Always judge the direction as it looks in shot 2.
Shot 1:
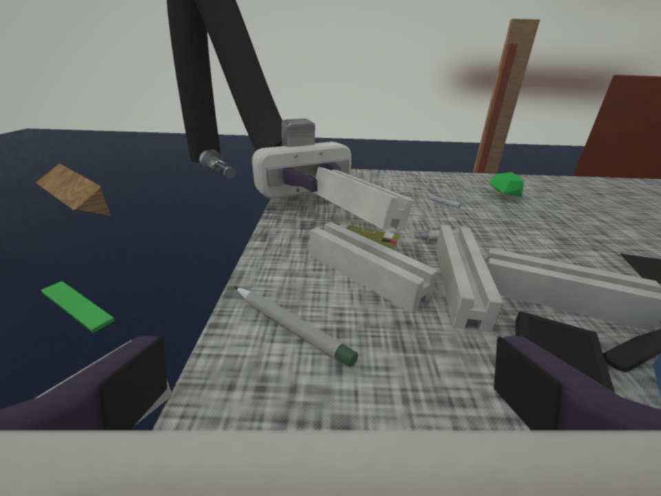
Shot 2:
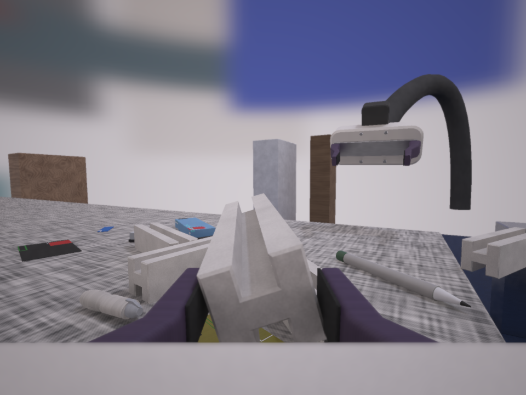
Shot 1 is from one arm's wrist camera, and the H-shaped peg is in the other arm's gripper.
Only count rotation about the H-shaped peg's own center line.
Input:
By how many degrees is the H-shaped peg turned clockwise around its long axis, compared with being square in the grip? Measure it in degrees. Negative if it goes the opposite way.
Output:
-15.9
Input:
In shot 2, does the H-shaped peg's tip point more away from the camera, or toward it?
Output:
away
